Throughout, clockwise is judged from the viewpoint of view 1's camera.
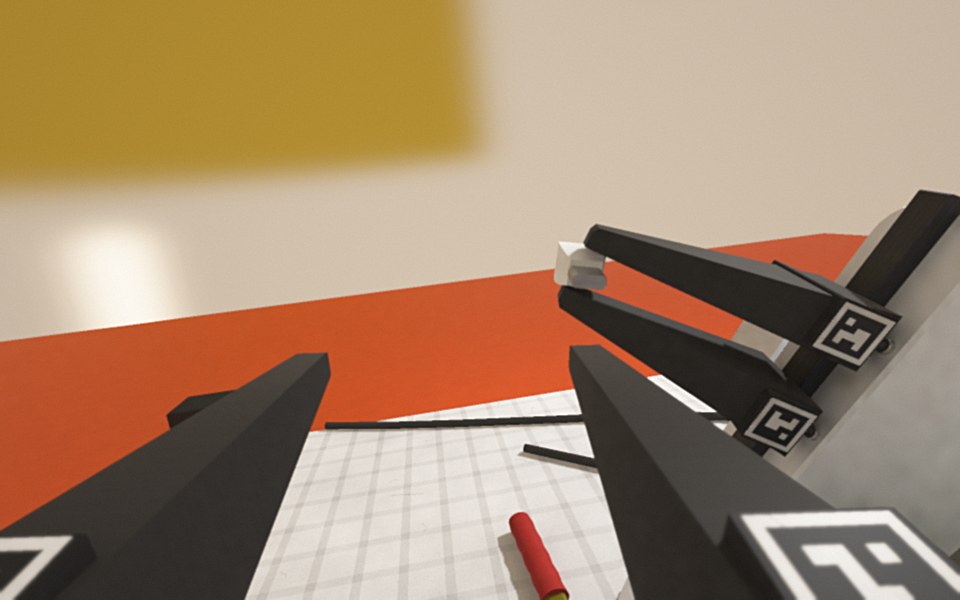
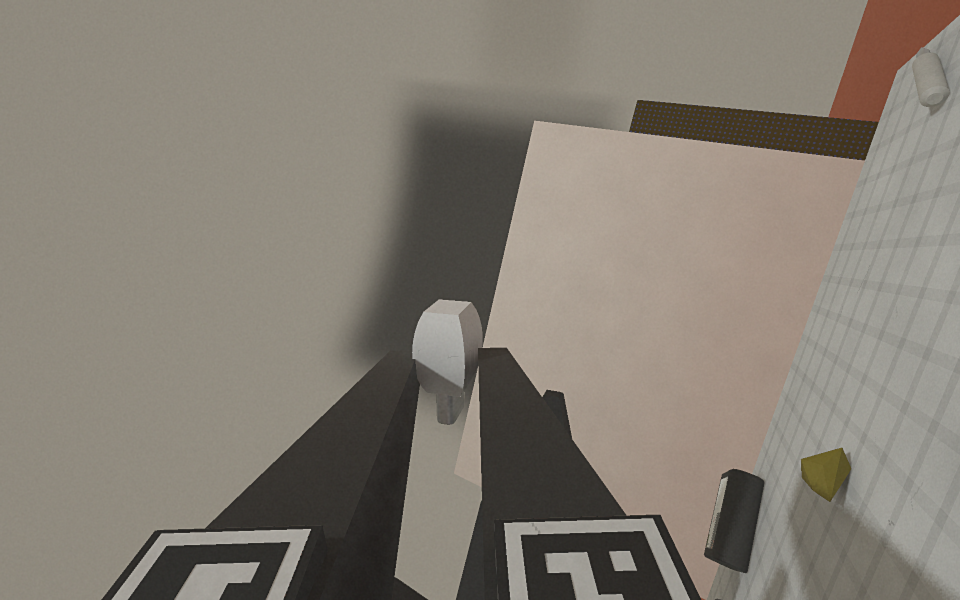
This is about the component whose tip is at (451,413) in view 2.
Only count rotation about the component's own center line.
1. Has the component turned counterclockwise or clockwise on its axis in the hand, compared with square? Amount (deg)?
Counterclockwise, 17 deg

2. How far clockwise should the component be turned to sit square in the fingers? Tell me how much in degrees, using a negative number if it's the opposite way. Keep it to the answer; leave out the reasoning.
17
